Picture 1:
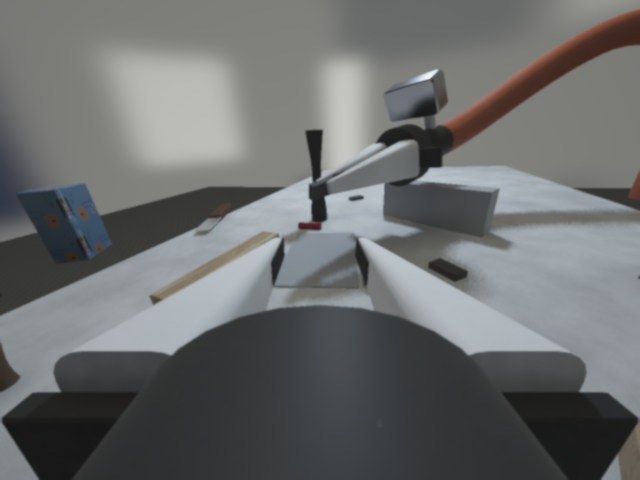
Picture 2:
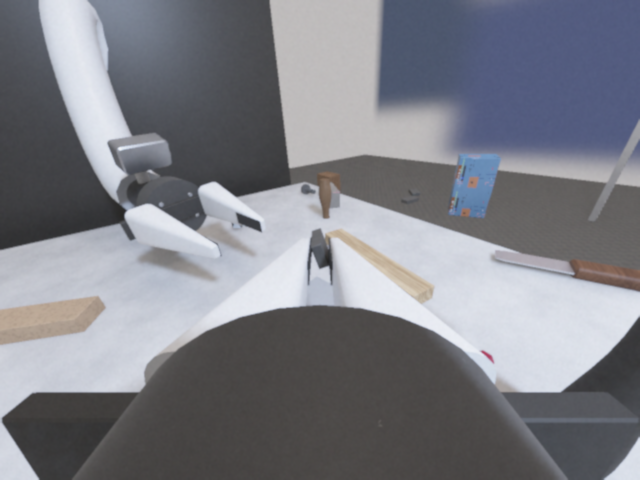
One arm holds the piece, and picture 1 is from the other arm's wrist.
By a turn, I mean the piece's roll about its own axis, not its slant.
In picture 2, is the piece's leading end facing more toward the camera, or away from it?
Away
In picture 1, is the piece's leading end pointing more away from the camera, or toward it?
Toward
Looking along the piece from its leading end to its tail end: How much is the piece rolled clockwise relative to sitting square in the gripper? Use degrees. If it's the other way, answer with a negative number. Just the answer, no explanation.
20
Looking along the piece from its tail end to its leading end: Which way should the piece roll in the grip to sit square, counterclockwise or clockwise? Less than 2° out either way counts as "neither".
Clockwise
